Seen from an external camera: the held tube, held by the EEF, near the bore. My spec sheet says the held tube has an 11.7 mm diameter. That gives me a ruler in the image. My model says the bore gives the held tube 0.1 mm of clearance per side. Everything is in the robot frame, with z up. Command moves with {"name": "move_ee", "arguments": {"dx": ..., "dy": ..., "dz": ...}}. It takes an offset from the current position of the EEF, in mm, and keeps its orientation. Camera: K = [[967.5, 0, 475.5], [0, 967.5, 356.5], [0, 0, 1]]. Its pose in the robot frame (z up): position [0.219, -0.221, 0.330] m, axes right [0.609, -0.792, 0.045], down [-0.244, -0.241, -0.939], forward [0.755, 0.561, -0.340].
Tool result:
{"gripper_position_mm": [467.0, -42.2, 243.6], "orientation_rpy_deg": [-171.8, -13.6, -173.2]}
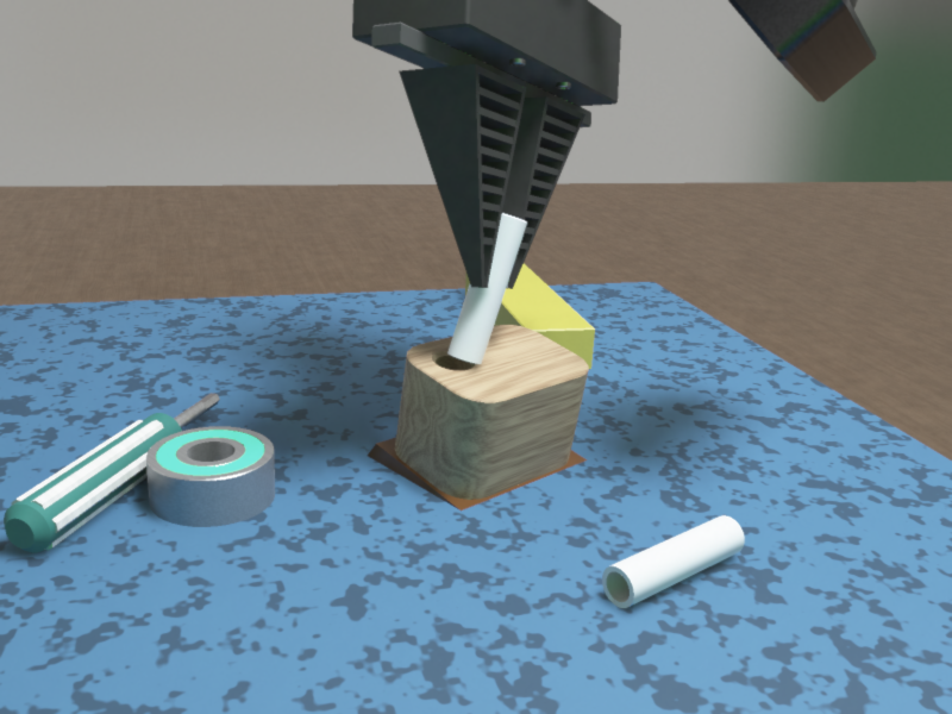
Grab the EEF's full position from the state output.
[467.0, -42.2, 243.6]
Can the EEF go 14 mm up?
{"name": "move_ee", "arguments": {"dx": 0.0, "dy": 0.0, "dz": 14.0}}
